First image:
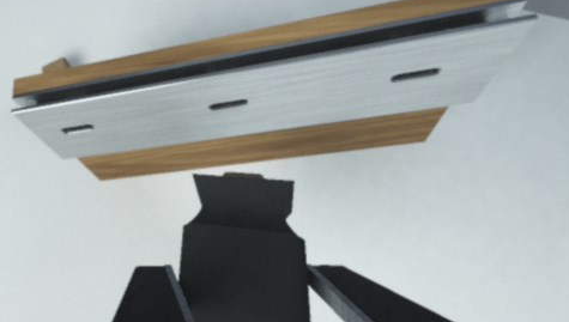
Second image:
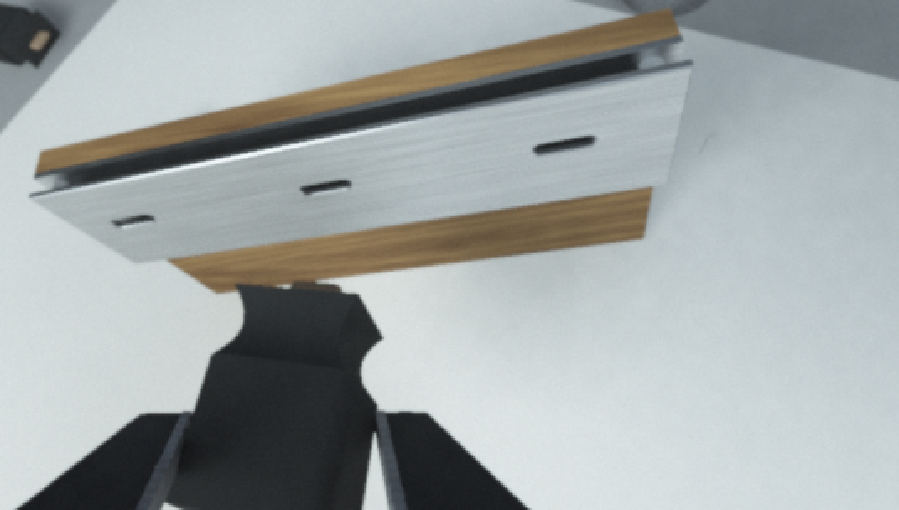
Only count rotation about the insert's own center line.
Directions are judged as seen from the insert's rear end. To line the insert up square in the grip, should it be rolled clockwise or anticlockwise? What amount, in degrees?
Clockwise, 17°
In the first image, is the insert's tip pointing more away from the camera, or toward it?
Away
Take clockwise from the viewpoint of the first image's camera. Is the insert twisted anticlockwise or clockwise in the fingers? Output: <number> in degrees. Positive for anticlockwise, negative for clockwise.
+17
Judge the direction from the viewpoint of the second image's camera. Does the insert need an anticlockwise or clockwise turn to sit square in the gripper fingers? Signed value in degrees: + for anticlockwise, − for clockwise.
-17
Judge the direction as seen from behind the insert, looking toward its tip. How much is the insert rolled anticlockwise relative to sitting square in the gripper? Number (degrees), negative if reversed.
+17
